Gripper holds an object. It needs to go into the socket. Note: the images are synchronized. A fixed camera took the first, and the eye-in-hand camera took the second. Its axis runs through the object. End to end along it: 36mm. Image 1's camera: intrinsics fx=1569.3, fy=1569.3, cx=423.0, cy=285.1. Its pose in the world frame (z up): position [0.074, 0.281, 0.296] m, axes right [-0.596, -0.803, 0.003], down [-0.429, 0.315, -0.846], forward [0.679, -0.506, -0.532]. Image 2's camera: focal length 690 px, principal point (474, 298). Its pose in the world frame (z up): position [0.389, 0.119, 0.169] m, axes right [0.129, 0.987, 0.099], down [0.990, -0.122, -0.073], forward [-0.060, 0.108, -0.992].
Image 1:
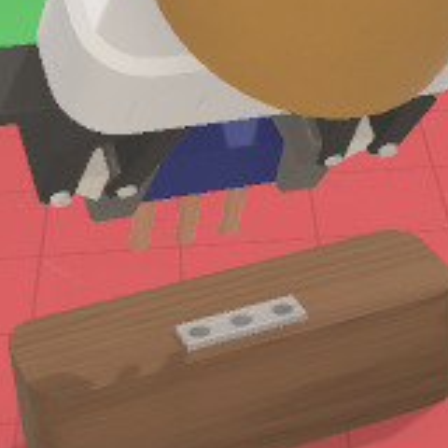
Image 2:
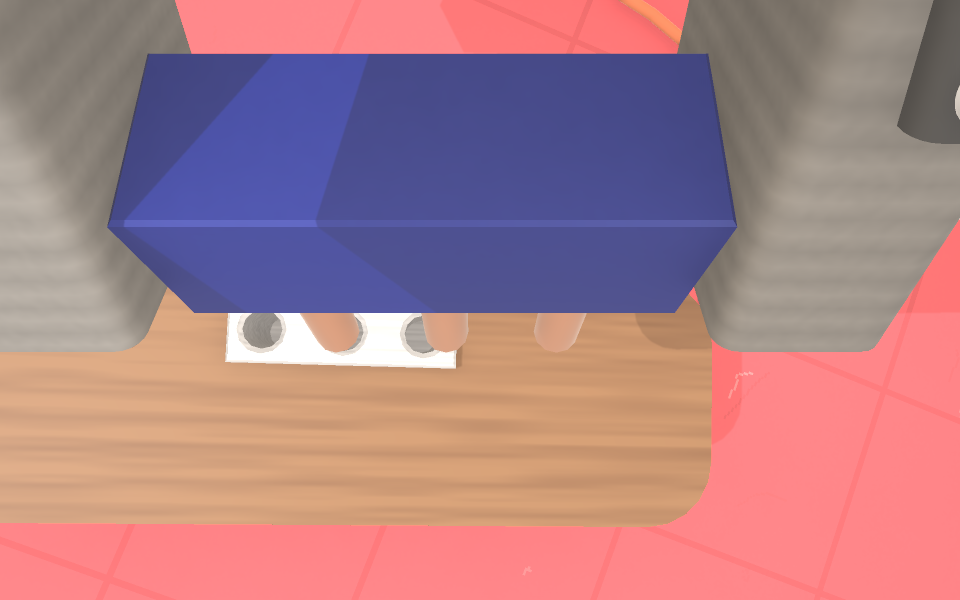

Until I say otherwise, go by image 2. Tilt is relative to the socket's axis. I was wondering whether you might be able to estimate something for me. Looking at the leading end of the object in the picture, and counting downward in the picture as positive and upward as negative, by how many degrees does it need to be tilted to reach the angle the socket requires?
-18.6°
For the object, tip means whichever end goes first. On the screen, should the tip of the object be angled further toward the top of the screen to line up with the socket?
Yes
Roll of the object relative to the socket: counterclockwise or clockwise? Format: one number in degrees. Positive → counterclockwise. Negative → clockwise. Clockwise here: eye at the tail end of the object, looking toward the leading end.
0.9
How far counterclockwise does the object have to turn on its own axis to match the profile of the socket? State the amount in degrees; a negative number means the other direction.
-0.9
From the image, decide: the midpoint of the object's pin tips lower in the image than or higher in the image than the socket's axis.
Lower
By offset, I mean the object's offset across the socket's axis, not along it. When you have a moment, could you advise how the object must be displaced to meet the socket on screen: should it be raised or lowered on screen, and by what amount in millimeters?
Raised, 0.7 mm
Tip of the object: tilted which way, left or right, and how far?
5.4° to the right
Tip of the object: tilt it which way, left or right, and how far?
5.4° to the left
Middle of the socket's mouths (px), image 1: (241, 318)
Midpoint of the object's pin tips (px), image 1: (183, 237)
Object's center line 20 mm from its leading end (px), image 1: (194, 180)
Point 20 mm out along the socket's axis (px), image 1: (236, 254)
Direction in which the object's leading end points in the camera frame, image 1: [-0.24, 0.67, 0.70]
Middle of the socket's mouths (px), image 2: (343, 331)
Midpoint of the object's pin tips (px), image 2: (446, 331)
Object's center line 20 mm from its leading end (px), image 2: (437, 249)
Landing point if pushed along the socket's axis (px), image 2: (435, 336)
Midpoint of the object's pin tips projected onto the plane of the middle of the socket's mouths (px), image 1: (192, 331)
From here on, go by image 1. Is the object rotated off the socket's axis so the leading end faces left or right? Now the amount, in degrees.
11.5° left
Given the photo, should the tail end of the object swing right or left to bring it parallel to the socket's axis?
Left
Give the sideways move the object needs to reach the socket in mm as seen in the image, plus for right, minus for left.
+13.1 mm
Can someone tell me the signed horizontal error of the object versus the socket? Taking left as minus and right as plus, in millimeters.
-13.1 mm
